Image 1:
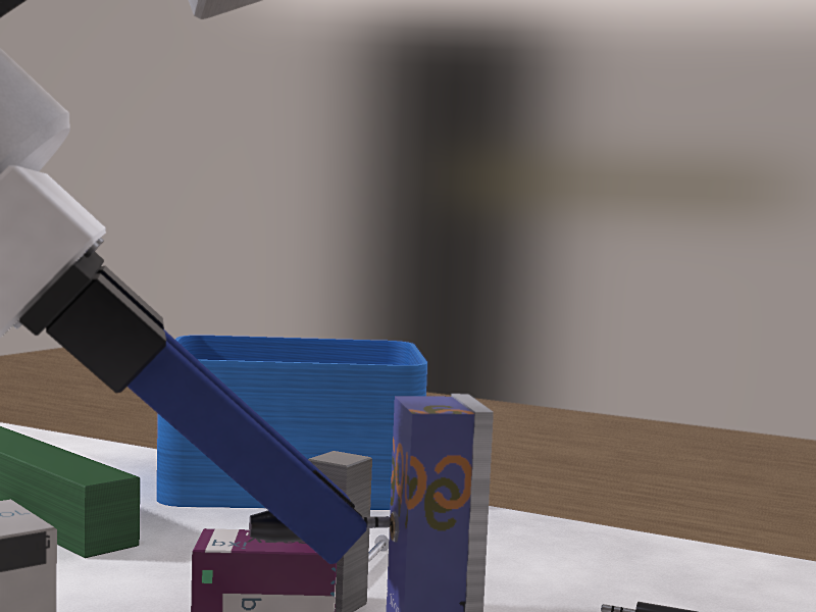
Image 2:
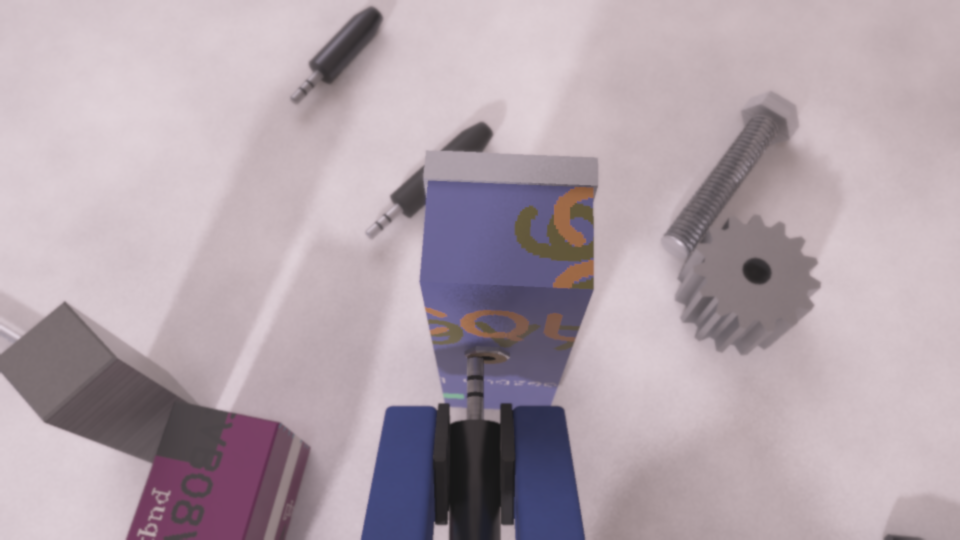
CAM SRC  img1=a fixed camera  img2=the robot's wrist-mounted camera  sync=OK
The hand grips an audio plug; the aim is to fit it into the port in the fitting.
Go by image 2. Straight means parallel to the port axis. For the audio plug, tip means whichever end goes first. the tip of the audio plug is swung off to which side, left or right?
left
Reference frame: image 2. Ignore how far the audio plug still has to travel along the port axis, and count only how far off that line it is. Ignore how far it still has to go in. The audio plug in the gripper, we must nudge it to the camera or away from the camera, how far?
Away from the camera, 0.8 mm.
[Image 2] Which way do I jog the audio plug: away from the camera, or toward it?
away
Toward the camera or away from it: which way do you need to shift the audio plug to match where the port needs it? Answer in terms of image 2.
Away
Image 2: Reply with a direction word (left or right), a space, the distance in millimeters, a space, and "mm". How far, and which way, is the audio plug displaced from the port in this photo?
left 2.4 mm
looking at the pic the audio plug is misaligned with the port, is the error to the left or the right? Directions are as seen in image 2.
to the left
